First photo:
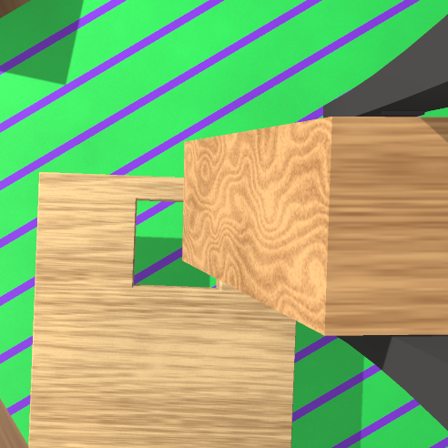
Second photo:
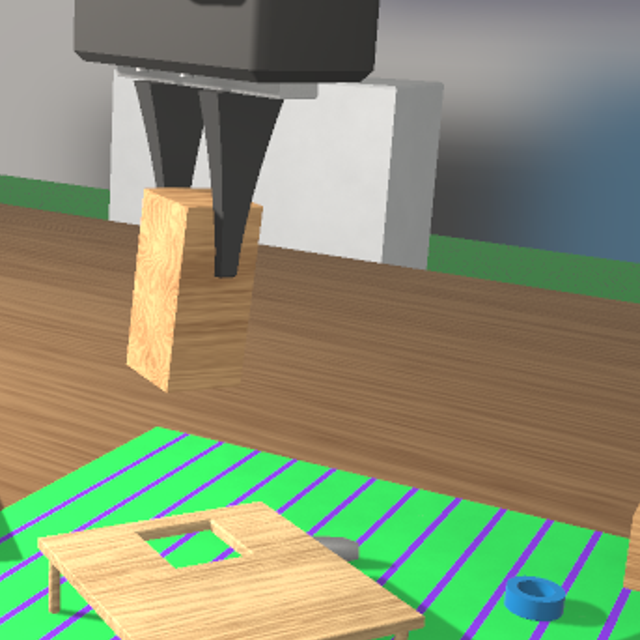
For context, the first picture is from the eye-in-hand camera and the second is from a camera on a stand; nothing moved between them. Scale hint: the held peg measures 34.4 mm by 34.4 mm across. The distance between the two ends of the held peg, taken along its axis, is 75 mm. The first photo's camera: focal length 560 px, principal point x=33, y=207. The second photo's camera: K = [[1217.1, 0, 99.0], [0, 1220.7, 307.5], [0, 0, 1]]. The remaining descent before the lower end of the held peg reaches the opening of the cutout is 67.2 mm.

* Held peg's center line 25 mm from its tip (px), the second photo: x=189, y=317
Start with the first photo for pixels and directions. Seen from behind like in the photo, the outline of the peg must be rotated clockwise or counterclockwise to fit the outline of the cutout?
clockwise
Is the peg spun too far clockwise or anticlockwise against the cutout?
anticlockwise
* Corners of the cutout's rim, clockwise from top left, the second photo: x=137, y=532, x=210, y=520, x=252, y=553, x=176, y=567
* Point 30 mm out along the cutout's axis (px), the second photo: x=197, y=474
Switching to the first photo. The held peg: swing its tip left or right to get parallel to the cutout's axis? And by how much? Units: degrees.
Right, 2 deg
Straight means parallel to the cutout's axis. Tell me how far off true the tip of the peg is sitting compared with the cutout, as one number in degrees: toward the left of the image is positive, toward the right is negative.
2°
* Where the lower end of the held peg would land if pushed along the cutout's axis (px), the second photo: x=175, y=526
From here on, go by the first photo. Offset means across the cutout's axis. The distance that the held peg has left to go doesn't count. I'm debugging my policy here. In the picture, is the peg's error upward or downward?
Upward
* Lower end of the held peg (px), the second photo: x=182, y=375
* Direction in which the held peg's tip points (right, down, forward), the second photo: [-0.09, 0.96, 0.28]
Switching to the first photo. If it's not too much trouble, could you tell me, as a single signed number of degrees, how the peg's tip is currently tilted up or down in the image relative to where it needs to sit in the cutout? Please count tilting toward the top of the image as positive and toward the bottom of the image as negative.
+4°
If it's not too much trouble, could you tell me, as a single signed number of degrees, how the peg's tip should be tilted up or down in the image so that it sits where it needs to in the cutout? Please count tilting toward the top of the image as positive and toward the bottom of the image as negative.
-4°
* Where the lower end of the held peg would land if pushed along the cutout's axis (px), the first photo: x=181, y=203
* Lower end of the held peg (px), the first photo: x=241, y=201
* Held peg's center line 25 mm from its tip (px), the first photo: x=283, y=207
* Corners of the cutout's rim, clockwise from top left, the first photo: x=137, y=200, x=223, y=203, x=219, y=289, x=134, y=285
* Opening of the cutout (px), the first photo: x=178, y=244
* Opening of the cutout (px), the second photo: x=194, y=542
